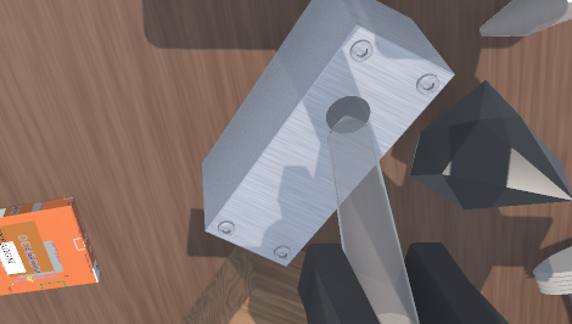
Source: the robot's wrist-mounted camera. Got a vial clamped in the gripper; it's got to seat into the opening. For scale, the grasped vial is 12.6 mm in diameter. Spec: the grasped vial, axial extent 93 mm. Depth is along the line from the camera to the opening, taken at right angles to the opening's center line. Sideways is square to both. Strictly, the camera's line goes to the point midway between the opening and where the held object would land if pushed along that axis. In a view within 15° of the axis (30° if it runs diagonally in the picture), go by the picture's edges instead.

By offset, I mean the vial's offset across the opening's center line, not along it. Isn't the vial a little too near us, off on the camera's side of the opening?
No

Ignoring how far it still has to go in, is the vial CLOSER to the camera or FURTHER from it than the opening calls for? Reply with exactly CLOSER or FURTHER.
FURTHER

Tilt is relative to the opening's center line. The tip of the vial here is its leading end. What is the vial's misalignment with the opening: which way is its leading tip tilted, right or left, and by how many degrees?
Right, 5 degrees

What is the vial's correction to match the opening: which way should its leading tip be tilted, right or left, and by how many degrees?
Left, 5 degrees

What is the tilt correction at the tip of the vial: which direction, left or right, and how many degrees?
Left, 5°

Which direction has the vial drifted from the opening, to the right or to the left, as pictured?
It has drifted to the left.

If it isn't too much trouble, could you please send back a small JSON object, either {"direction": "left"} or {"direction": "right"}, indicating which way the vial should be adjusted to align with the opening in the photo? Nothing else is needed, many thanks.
{"direction": "right"}
